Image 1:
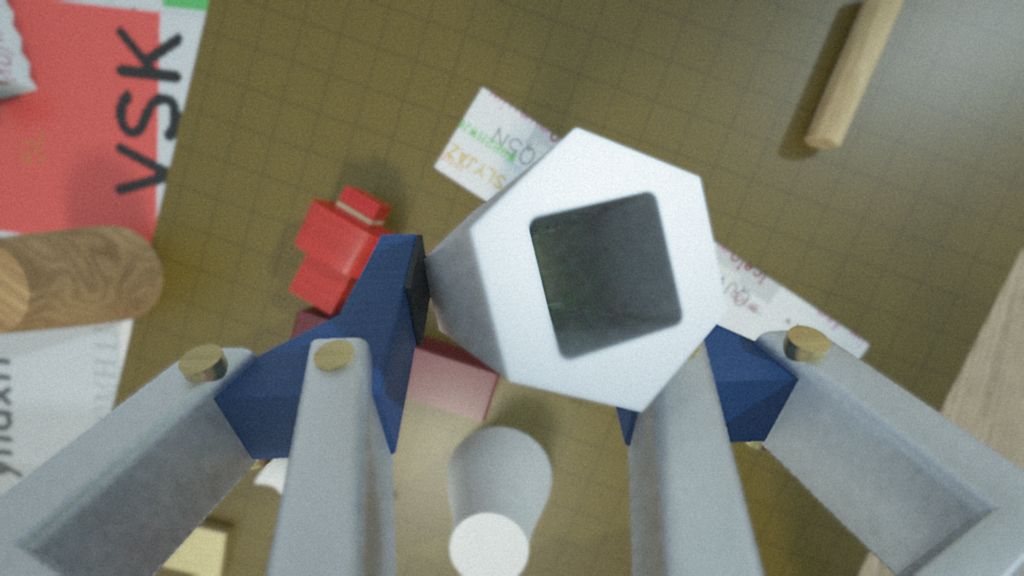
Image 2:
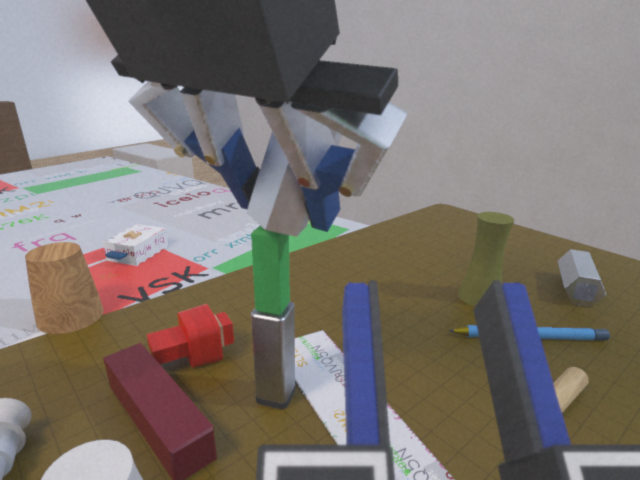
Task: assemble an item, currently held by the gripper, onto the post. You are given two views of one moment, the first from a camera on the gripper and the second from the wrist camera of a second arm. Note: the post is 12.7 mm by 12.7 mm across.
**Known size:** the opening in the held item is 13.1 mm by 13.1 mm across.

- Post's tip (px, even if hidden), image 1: x=469, y=274
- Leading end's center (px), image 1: x=488, y=280
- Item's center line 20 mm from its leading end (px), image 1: x=519, y=278
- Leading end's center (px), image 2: x=277, y=220
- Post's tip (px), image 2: x=270, y=227
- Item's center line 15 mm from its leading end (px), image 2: x=288, y=187
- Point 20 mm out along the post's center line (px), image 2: x=268, y=180
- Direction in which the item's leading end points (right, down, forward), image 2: [-0.35, 0.83, 0.44]
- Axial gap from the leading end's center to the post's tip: 4 mm
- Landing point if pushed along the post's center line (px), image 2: x=277, y=229
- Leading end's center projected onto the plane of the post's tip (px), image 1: x=490, y=278
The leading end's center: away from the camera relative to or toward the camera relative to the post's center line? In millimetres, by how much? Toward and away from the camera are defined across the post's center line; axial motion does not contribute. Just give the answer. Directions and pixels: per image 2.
3 mm toward
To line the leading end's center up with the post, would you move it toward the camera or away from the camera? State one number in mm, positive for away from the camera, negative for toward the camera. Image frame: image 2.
3
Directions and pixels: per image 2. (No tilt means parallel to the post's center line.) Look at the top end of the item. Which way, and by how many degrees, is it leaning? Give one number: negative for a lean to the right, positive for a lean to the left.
-19°
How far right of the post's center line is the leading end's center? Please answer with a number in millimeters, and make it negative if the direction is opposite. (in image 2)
3
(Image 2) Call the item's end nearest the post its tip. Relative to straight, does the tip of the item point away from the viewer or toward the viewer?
away
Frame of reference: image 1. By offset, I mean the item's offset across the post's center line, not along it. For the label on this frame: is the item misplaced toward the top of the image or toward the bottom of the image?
Bottom
